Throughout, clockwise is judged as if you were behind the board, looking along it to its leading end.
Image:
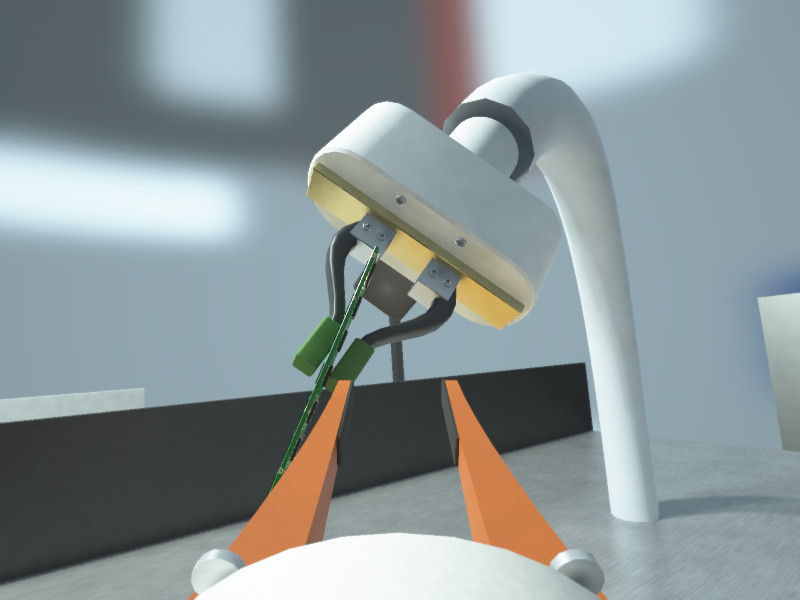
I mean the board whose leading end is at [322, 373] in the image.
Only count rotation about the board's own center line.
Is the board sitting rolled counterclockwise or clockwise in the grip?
clockwise
